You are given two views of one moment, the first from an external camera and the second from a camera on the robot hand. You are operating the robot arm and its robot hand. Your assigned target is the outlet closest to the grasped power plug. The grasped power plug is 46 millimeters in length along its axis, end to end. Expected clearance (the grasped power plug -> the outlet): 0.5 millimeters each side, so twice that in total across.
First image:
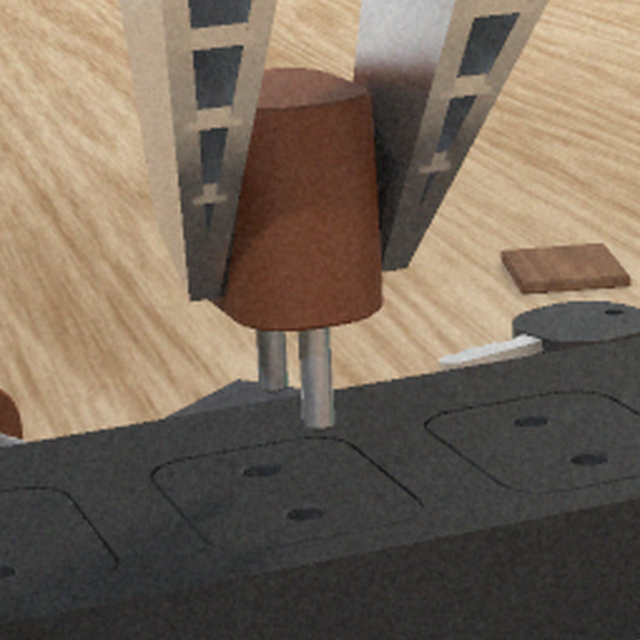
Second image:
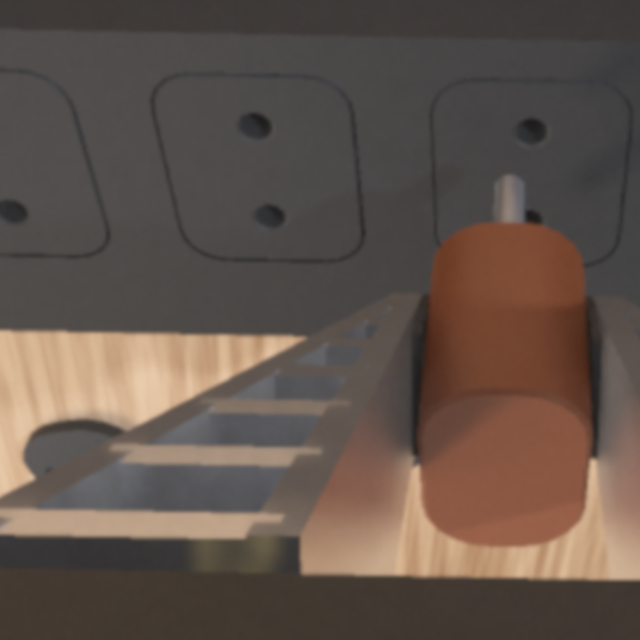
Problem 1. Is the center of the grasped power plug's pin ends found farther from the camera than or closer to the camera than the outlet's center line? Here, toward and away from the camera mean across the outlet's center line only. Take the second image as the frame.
farther
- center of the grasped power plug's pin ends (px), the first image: [296, 407]
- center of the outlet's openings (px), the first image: [282, 490]
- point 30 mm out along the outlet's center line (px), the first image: [268, 286]
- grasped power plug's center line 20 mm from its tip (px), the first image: [287, 271]
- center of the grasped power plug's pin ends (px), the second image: [508, 230]
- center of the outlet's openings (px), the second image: [529, 179]
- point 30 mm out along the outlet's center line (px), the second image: [529, 311]
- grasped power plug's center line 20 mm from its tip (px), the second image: [507, 324]
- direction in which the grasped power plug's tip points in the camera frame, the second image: [0.01, -0.66, 0.76]
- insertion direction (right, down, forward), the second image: [0.01, -0.66, 0.76]
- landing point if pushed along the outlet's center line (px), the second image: [509, 184]
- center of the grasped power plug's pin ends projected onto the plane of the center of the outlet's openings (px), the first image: [301, 483]
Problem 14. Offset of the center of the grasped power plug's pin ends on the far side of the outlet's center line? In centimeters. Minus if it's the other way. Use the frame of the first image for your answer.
0.20
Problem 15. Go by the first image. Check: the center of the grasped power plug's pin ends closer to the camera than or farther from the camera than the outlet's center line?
farther
